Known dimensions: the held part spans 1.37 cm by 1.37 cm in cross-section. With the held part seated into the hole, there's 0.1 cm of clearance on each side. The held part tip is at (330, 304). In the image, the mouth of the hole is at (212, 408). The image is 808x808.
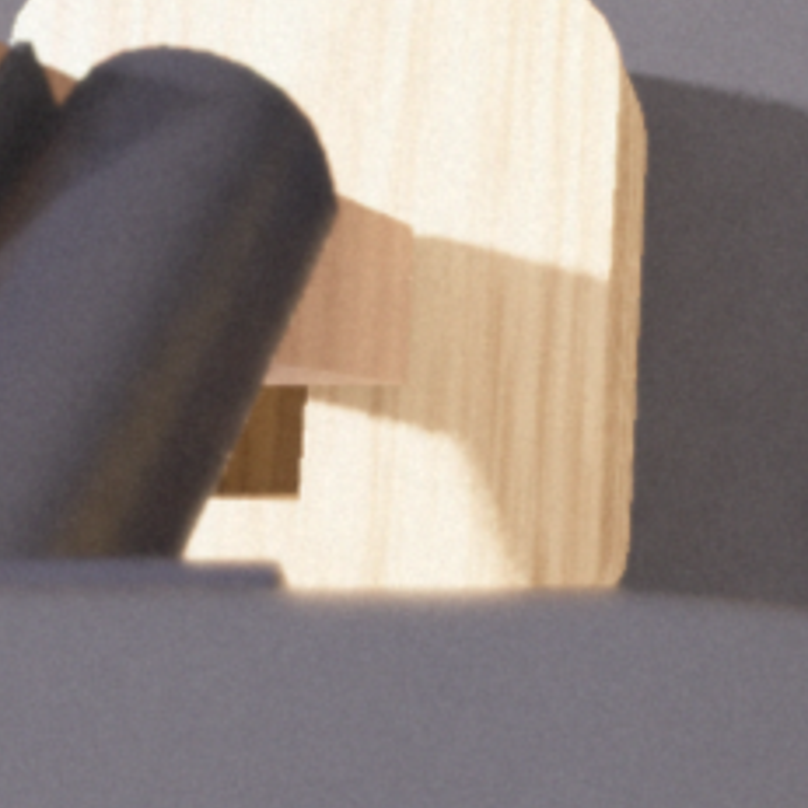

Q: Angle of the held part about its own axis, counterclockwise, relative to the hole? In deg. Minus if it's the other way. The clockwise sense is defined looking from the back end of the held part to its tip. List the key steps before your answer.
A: Across its tip, its midline runs from (326, 384) to (334, 225)
Matched to the hole, that would run from (325, 384) to (336, 225)
So it's rolled about 1° counterclockwise
So: 1
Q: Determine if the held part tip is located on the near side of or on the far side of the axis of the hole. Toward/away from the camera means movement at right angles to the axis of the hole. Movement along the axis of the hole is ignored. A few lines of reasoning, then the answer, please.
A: Tip at (330, 304), hole at (212, 408)
Gap along the axis ≈ 2.0 mm
Pushed straight in, it lands at (336, 306)
Its miss has a component of 92.6 px to the near side
Scale that way ≈ 11.93 px/mm
Offset = 92.6 / 11.93 = 7.8 mm
So: near side
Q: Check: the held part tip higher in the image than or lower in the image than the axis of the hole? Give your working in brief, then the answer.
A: Tip at (330, 304), hole at (212, 408)
Gap along the axis ≈ 2.0 mm
Pushed straight in, it lands at (336, 306)
Its miss has a component of 125.7 px toward the top of the picture
Scale that way ≈ 11.77 px/mm
Offset = 125.7 / 11.77 = 10.7 mm
So: higher
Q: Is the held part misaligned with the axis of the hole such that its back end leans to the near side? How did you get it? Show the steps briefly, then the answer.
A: If it were straight, the held part would be seen about 14° from end-on
It's seen about 21° from end-on
Its back end leans 21 - 14 = 7° to the far side, so its tip points to the near side
So: no
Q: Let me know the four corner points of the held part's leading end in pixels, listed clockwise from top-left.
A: (255, 225), (414, 225), (407, 384), (246, 384)
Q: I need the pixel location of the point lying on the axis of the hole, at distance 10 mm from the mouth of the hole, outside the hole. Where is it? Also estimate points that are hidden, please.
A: (173, 404)
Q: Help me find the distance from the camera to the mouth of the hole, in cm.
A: 17.0 cm
